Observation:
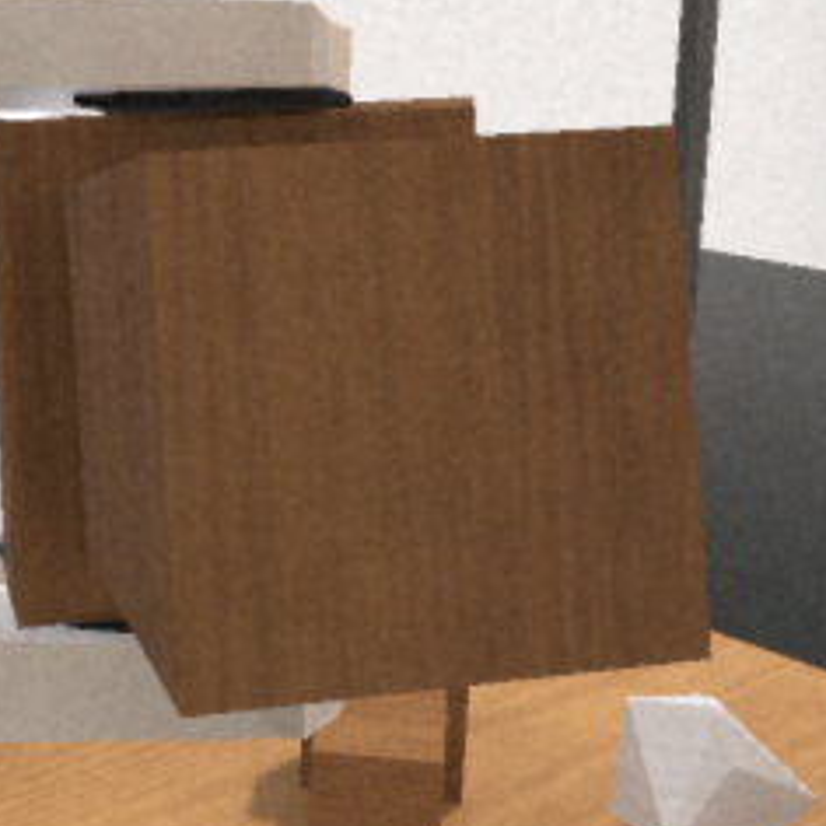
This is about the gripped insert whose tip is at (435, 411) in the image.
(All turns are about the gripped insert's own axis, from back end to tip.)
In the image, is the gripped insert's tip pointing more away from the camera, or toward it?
toward
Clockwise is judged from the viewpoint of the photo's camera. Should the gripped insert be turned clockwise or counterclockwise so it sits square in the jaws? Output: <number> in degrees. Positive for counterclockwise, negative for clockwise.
-4.5
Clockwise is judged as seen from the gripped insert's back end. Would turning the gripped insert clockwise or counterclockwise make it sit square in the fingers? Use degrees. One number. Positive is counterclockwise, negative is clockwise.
4.5
